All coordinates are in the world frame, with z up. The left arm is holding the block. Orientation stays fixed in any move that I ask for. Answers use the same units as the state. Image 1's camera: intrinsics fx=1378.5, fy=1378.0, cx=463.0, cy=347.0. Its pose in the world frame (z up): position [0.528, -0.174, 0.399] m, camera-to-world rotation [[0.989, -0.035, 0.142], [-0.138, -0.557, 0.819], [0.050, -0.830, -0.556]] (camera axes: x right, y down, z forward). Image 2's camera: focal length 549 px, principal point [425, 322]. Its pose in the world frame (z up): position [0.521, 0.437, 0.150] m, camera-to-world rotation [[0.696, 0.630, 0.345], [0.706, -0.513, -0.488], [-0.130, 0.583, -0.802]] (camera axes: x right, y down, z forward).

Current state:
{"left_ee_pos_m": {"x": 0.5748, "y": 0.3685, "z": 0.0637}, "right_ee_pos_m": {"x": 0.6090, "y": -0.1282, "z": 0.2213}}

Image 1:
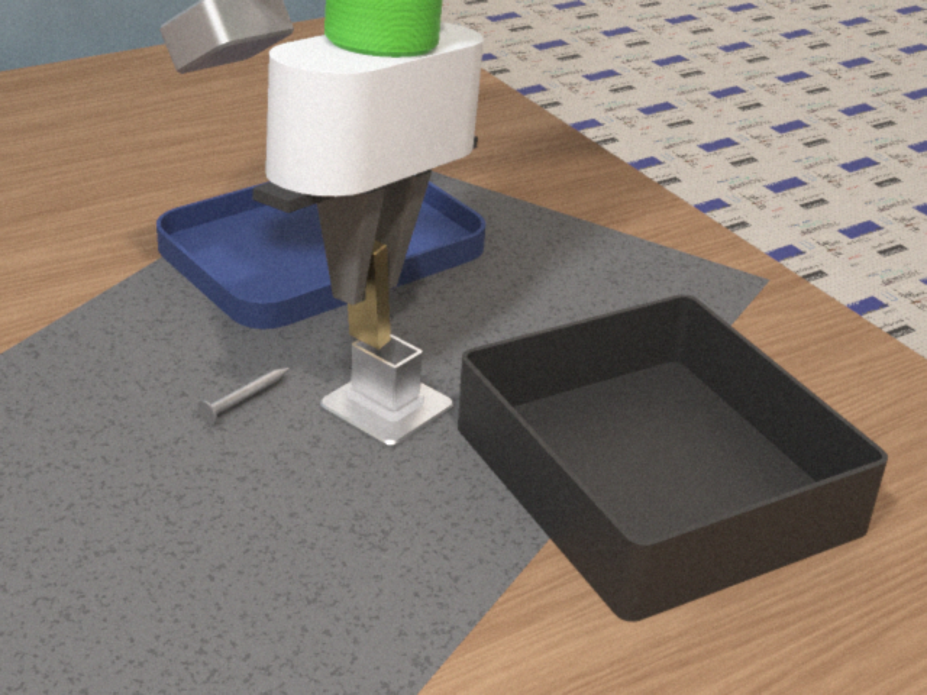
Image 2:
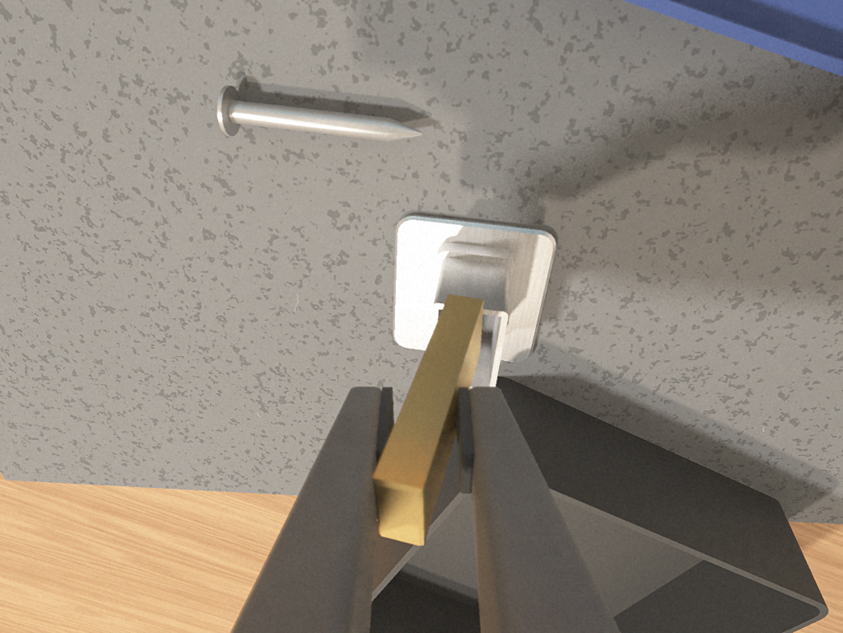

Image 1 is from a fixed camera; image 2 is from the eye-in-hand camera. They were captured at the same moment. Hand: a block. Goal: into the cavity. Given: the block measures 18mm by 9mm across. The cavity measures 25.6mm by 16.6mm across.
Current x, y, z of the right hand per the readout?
{"x": 0.6090, "y": -0.1282, "z": 0.2213}
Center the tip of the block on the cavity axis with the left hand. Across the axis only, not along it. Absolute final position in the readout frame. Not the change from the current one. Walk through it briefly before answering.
Now at {"x": 0.5748, "y": 0.3685, "z": 0.0637}
Move by {"x": 0.0074, "y": -0.0069, "z": 0.0000}
x: 0.5748 + 0.0074 = 0.5822
y: 0.3685 - 0.0069 = 0.3616
z: 0.0637 + 0.0000 = 0.0637
Answer: {"x": 0.5822, "y": 0.3616, "z": 0.0637}
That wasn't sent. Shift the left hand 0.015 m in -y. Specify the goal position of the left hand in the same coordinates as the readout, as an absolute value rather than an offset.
{"x": 0.5748, "y": 0.3535, "z": 0.0637}
